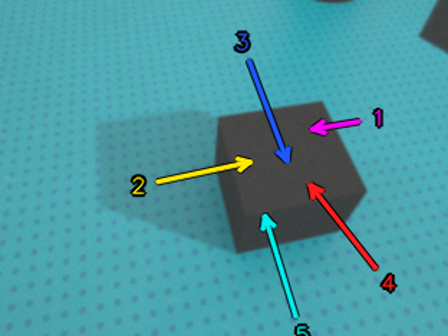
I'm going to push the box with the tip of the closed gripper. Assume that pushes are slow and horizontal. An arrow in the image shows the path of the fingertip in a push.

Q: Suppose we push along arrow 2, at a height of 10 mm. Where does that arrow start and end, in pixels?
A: From (157, 181) to (249, 162)

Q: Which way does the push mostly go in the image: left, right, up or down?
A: right

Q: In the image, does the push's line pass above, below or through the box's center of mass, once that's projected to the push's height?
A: Above it

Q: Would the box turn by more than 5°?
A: Yes.
